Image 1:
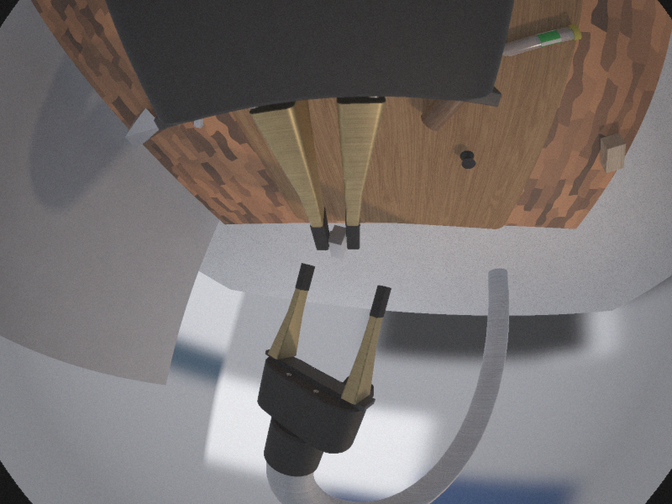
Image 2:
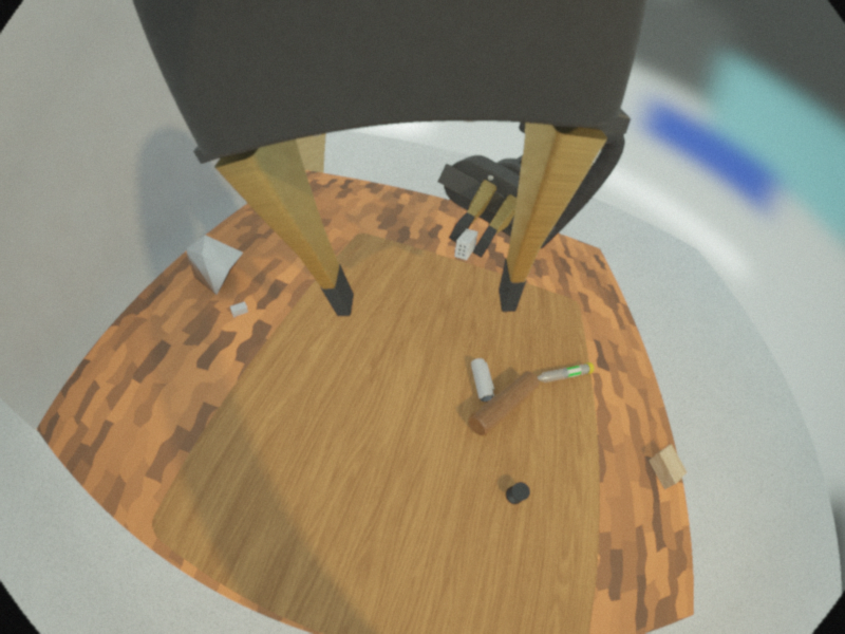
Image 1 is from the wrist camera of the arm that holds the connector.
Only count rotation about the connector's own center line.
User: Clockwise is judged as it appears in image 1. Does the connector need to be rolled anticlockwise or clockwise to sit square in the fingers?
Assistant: anticlockwise

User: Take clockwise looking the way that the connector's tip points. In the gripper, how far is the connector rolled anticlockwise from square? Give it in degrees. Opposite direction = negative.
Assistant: -18

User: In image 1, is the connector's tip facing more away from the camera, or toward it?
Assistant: away
